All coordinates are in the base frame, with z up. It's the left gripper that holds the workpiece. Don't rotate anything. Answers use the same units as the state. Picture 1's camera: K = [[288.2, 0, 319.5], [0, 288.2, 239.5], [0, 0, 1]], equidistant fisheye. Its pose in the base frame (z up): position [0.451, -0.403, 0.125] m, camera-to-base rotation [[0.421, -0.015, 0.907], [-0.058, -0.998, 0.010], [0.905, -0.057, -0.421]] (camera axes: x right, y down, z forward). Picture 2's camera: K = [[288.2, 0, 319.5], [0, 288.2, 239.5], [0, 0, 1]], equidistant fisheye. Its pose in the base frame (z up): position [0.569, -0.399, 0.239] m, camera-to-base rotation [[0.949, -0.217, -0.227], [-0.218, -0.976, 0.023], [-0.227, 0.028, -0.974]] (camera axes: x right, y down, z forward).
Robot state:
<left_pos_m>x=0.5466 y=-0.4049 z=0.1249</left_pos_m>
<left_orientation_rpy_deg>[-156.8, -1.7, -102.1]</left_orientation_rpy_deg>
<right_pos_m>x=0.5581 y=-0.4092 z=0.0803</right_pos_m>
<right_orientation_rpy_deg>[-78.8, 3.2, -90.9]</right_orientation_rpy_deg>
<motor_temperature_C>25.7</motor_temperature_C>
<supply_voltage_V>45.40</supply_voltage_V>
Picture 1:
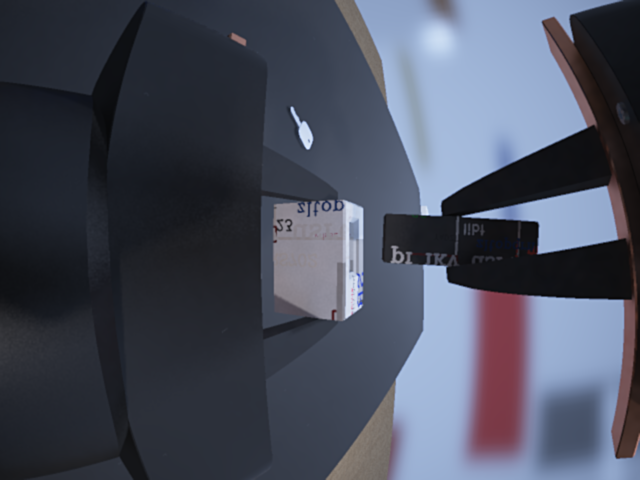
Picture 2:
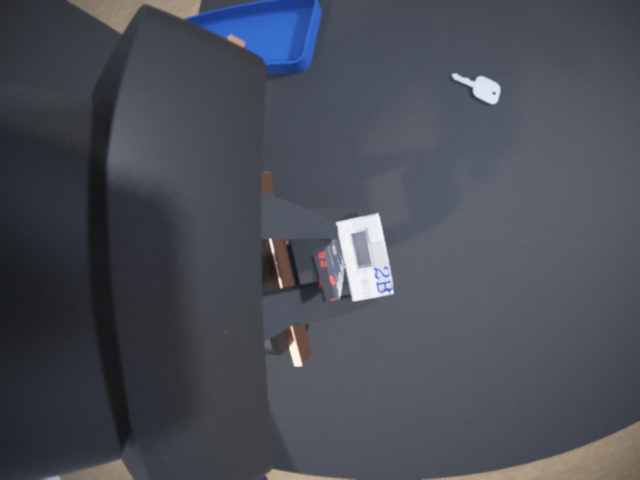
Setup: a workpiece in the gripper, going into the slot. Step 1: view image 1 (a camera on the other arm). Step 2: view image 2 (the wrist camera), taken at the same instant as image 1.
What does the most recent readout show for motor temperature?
25.7 C
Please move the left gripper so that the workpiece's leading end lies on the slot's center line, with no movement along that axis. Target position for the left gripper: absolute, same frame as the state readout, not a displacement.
x=0.5569 y=-0.4087 z=0.1248
